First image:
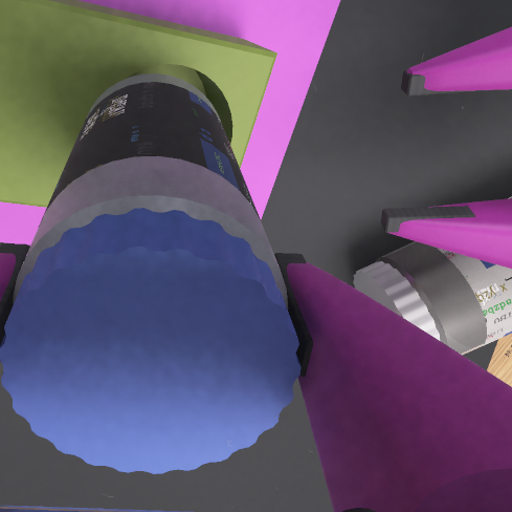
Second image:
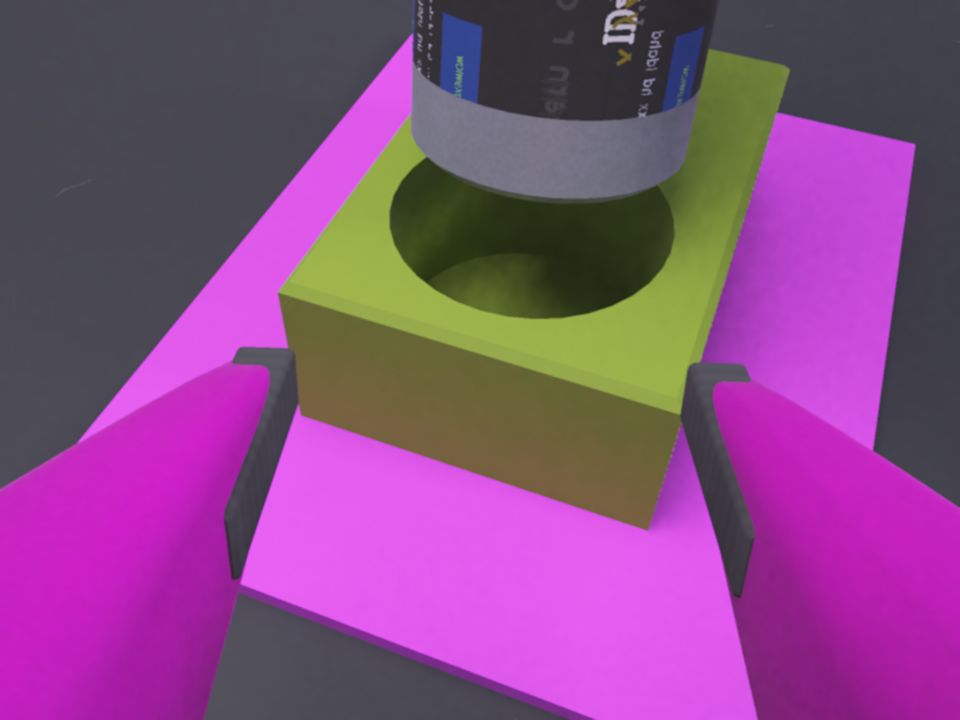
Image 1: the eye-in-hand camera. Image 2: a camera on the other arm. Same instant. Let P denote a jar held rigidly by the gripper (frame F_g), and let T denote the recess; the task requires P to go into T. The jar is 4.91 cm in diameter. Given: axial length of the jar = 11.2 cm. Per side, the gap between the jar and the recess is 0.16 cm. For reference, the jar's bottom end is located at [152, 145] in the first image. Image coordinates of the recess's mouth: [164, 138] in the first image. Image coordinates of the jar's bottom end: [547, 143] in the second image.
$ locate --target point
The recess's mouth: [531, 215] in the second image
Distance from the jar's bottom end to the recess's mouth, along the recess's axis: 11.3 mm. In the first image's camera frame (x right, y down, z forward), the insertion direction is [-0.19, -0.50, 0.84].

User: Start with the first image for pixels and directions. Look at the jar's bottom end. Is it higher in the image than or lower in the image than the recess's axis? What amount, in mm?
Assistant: 1.3 mm higher
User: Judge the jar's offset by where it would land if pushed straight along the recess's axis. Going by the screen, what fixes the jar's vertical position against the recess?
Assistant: Bring it lower
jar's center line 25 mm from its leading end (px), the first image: [152, 172]
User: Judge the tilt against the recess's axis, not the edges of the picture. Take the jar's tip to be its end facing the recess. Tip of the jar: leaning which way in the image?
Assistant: Right
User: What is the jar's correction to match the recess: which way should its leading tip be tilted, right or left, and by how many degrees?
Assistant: Left, 12 degrees
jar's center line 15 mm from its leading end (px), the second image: [556, 61]
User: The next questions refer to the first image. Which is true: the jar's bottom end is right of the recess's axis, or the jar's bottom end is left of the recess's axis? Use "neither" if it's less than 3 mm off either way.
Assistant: left
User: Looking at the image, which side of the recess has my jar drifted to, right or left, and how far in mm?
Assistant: Left, 7.0 mm
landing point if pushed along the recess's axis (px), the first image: [146, 135]
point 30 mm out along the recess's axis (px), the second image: [543, 71]
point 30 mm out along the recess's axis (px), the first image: [185, 167]
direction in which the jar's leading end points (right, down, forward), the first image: [0.02, -0.50, 0.86]
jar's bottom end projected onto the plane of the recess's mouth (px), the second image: [542, 192]
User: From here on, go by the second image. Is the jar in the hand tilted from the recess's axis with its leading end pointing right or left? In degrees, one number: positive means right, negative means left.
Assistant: -1
